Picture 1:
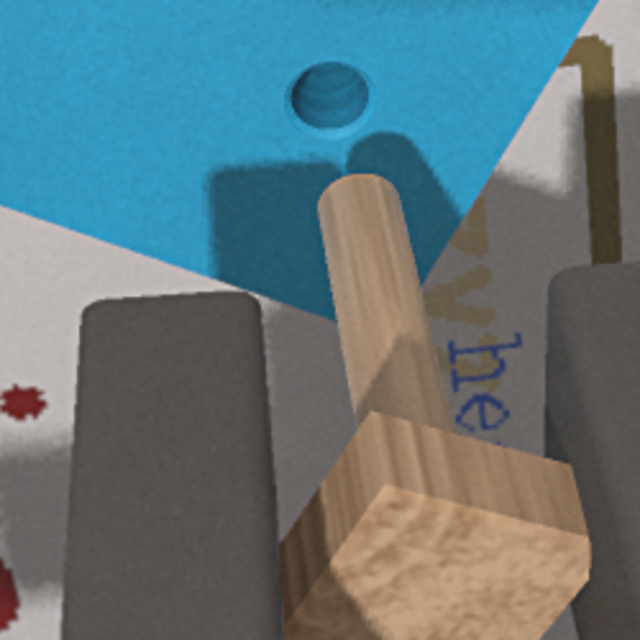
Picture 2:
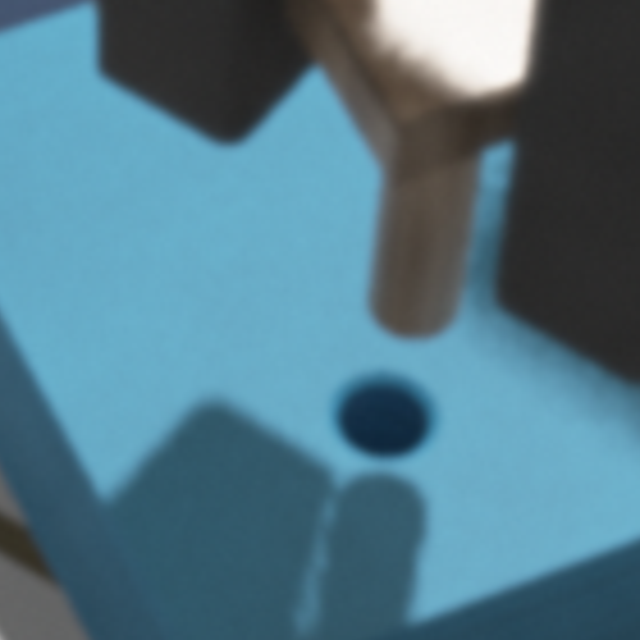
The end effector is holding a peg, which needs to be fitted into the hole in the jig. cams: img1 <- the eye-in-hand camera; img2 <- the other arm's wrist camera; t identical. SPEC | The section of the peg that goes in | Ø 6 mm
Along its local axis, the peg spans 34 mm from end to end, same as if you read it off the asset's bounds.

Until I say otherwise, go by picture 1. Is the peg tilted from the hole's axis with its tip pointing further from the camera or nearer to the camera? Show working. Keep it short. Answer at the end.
Tip at (357, 200)
30 mm back along its center line: (428, 540)
If it were straight, that would be at (403, 510)
The difference has a component of 34.9 px further from the camera
At about 12.53 px/mm, that's 34.9 / 12.53 = 2.8 mm
Its rear end leans asin(2.8 / 30) = 5° that way, so its tip points nearer to the camera
Answer: nearer
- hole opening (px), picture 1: (330, 101)
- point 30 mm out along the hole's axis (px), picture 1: (365, 355)
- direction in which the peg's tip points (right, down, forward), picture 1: [-0.07, -0.52, 0.85]
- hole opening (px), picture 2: (384, 416)
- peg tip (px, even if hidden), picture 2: (412, 304)
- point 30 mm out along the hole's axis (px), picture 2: (422, 130)
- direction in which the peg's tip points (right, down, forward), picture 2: [0.06, 0.54, 0.84]
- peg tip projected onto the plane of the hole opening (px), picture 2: (395, 424)
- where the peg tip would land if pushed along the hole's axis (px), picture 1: (342, 101)

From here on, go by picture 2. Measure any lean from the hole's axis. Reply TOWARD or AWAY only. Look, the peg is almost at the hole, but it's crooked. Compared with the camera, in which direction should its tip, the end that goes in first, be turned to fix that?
TOWARD

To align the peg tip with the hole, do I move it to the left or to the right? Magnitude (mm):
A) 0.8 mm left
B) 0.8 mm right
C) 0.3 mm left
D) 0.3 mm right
A

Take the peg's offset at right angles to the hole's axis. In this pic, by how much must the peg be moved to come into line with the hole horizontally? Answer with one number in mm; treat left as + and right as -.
+0.8 mm
